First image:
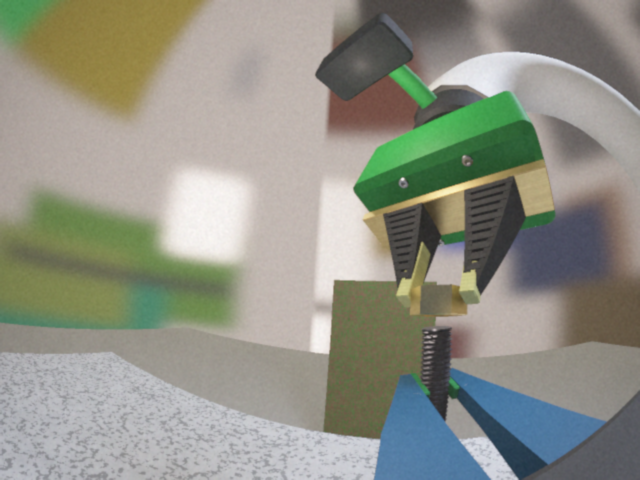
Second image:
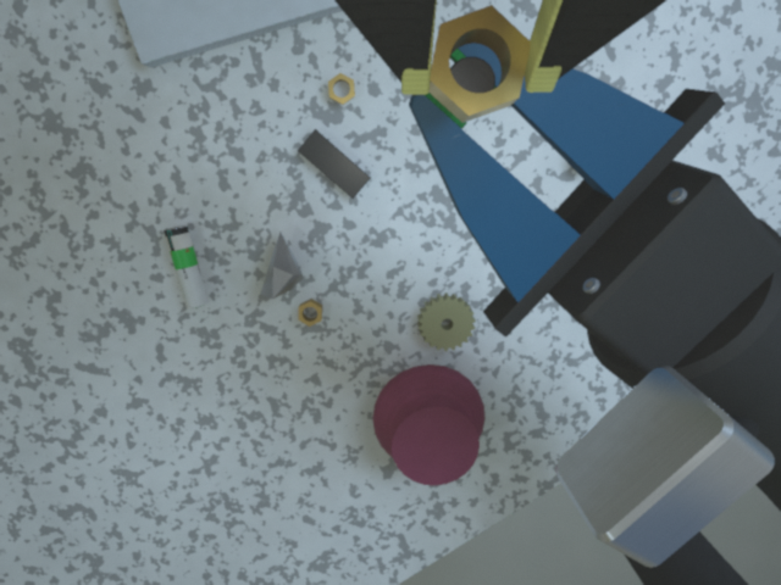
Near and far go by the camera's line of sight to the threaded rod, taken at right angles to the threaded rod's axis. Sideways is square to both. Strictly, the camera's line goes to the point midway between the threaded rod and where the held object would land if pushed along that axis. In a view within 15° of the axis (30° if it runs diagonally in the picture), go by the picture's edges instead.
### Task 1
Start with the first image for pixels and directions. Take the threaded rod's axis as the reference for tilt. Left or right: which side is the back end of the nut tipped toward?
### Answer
Right
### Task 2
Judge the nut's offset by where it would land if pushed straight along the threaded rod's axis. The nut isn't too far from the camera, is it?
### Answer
Yes, it is.
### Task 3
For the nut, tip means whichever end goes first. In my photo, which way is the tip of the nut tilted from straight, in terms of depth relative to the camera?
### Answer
Toward the camera
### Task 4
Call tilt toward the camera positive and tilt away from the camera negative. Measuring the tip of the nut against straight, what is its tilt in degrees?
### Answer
+7°
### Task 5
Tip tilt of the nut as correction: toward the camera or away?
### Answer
As correction, the tip should be tilted 7° away from the camera.
